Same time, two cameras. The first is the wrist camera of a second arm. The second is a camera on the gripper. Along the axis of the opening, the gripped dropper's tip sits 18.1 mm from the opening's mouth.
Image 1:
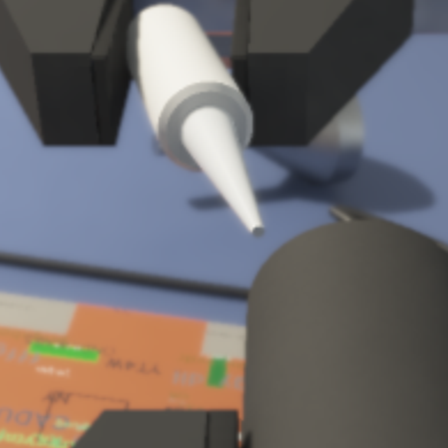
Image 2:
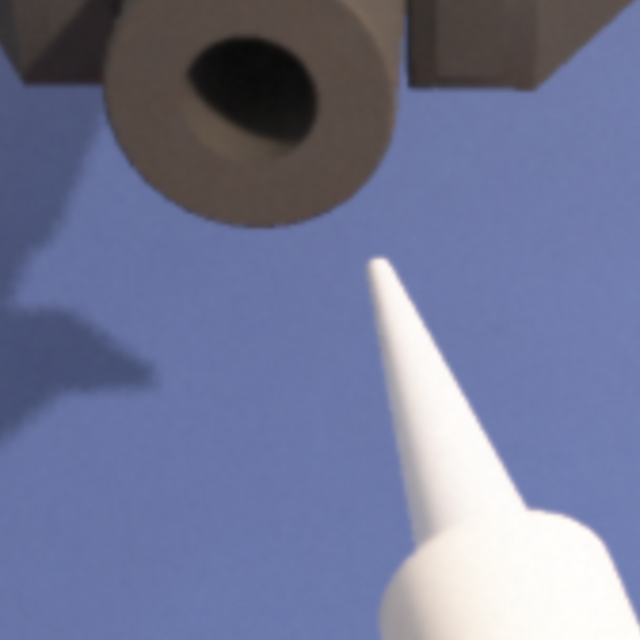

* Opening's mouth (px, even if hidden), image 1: [357, 309]
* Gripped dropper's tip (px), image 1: [258, 231]
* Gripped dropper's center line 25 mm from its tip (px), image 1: [214, 145]
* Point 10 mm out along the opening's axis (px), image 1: [352, 249]
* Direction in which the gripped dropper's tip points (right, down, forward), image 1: [0.24, 0.48, -0.84]
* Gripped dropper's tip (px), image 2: [377, 267]
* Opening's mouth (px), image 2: [249, 100]
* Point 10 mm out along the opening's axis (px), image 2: [235, 163]
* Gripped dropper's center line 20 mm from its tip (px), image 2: [449, 468]
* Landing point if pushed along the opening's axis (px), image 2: [388, 143]
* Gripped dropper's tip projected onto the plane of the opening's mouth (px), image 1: [255, 336]
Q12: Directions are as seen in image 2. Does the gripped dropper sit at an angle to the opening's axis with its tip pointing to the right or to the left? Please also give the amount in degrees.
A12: 15° left
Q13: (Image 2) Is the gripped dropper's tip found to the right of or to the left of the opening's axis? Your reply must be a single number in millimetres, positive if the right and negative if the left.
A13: 10
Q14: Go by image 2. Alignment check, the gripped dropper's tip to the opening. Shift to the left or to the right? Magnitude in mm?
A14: 10 mm left
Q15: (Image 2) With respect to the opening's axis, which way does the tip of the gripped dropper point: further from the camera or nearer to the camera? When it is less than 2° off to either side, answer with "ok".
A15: Nearer
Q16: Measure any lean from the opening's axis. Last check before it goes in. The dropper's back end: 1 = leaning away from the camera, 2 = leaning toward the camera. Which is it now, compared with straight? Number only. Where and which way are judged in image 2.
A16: 1
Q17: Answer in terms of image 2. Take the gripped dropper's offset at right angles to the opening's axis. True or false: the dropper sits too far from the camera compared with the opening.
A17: True
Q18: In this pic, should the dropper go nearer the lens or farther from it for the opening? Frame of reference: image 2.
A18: Nearer
